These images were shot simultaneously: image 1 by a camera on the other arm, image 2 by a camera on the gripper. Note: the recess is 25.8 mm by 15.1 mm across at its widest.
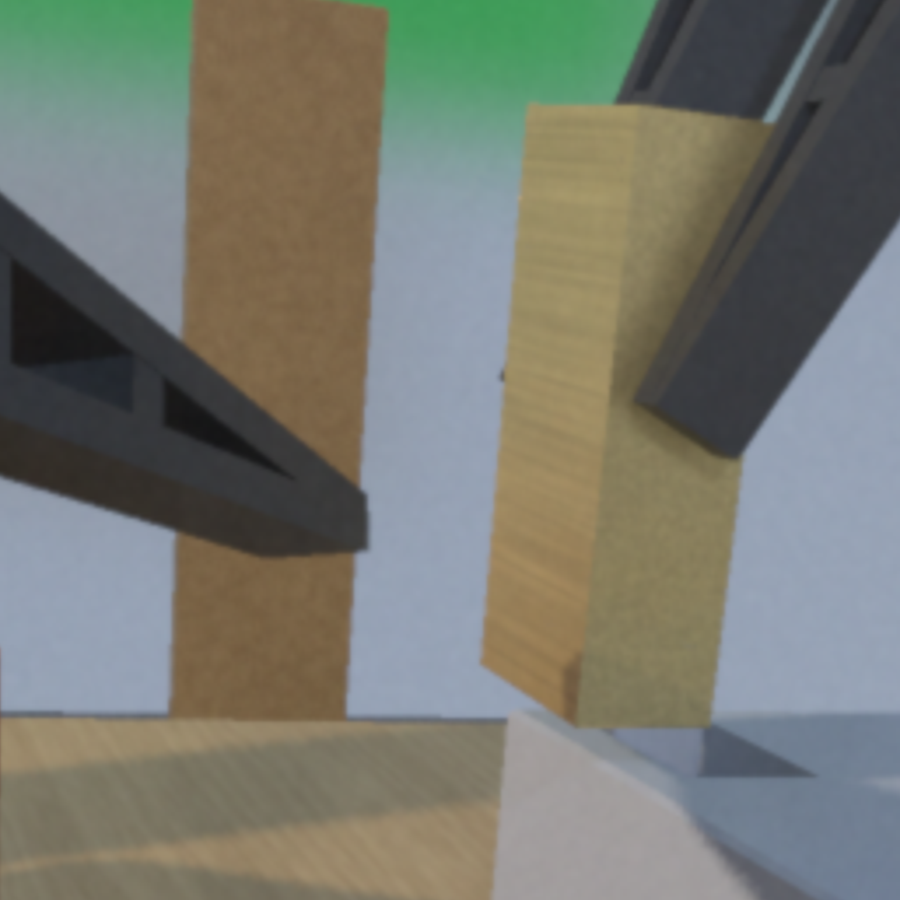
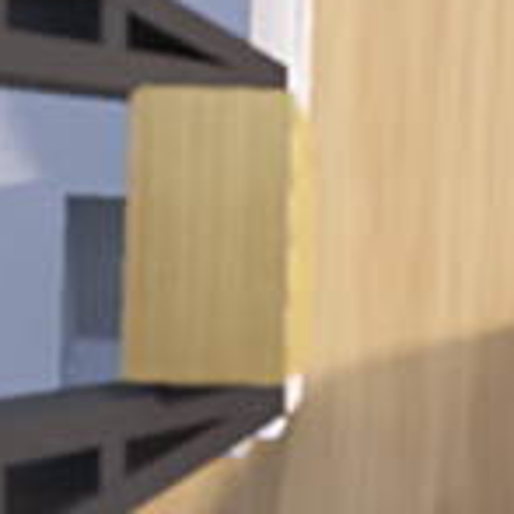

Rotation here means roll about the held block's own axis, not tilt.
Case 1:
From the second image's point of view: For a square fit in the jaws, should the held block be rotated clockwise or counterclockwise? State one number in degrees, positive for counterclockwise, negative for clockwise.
1
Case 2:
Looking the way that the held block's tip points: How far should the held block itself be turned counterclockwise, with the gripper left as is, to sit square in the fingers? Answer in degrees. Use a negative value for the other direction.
1
